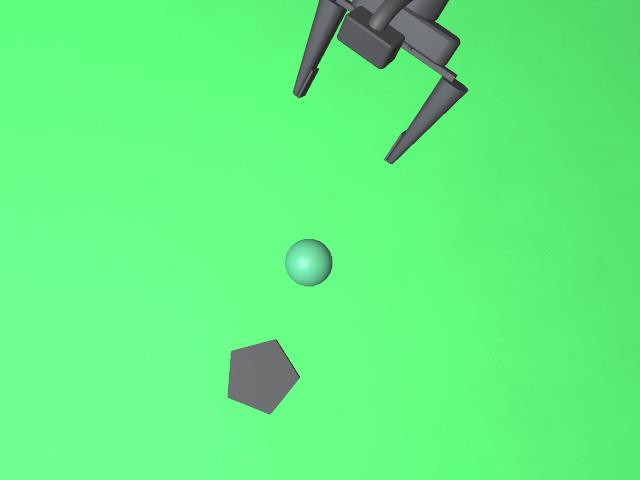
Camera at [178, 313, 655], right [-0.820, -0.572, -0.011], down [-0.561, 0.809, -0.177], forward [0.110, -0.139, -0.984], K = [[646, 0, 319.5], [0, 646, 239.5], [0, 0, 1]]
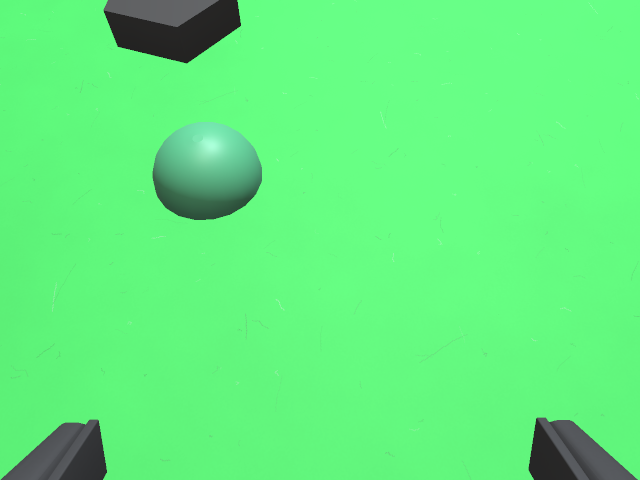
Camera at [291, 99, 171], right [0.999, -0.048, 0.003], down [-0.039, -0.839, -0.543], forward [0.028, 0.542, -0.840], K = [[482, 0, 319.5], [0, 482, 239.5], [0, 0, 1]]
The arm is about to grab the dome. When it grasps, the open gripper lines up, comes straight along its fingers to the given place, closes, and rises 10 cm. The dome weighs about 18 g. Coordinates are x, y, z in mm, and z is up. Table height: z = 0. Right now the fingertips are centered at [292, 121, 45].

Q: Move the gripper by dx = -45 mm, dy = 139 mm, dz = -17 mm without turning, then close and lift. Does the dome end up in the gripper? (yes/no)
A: no
